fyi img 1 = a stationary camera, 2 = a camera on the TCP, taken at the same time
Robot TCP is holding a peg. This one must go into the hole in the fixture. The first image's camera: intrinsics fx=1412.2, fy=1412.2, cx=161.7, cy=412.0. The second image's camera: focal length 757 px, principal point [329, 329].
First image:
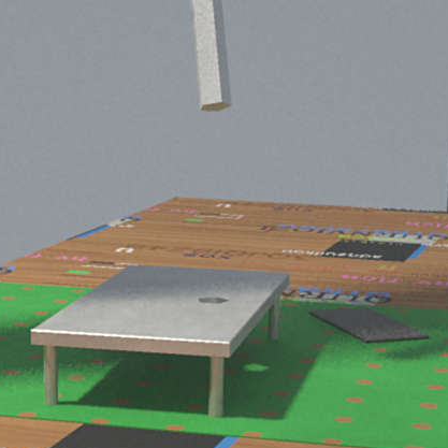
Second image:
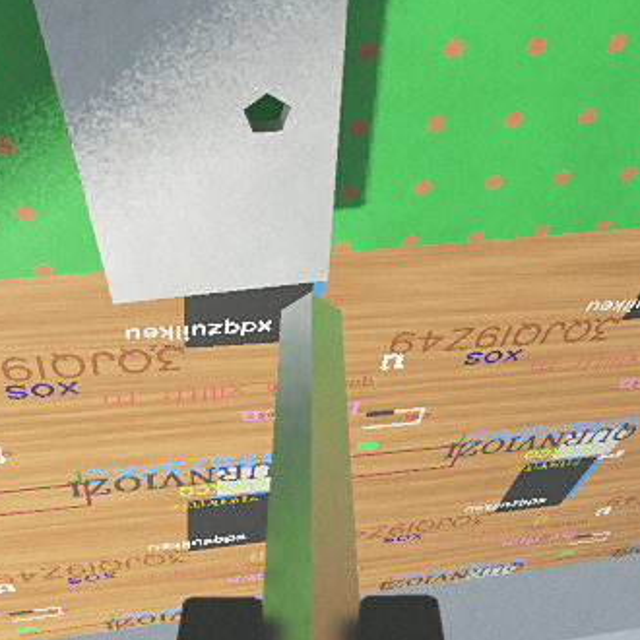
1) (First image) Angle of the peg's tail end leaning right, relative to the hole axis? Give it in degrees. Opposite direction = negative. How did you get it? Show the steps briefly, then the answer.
Tip at [215, 106]
30 mm back along its center line: [207, 31]
If it were straight, that would be at [216, 26]
The difference has a component of 8.5 px left
At about 2.61 px/mm, that's 8.5 / 2.61 = 3.3 mm
Its tail end leans asin(3.3 / 30) = 6° that way, so its tip points right
Answer: -6
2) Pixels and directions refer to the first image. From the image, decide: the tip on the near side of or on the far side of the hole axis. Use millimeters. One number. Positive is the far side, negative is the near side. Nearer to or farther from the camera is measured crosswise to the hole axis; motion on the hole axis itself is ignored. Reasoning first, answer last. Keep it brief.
The first image: tip at [215, 106], hole at [212, 300]
The second image: tip at [311, 319], hole at [267, 115]
Let g be the gap along the axis, d the offset away from the first image's camera, and s the offset to the right in the first image
s ≈ -0.6 mm
In the first image it looks 74.3 mm out along the axis: 0.98 g + 0.2 d = 74.3
In the second image it looks 41.2 mm out along the axis: 0.59 g - 0.81 d - 0.02 s = 41.2
Solving: g = 75.0 mm, d = 3.8 mm
Answer: 3.8
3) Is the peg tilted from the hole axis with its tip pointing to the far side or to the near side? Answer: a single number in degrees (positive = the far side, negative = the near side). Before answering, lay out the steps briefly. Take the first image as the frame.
If it were straight, the peg would be seen about 86° from end-on
It's seen about 106° from end-on
Its tail end leans 106 - 86 = 20° to the far side, so its tip points to the near side
Answer: -20
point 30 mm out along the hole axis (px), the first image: [214, 225]
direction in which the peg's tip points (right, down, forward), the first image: [0.09, 0.99, -0.07]
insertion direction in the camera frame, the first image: [-0.01, 0.96, 0.28]
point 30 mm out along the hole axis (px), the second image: [284, 187]
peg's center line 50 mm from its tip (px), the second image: [311, 495]
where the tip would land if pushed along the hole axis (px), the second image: [262, 104]
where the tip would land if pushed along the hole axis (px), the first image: [211, 298]
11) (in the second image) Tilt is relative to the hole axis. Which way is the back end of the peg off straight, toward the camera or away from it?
Toward the camera, by 20°.
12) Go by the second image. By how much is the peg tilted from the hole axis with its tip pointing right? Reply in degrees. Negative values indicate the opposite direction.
7
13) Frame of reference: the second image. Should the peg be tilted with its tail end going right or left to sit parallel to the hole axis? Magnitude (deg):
right, 7°
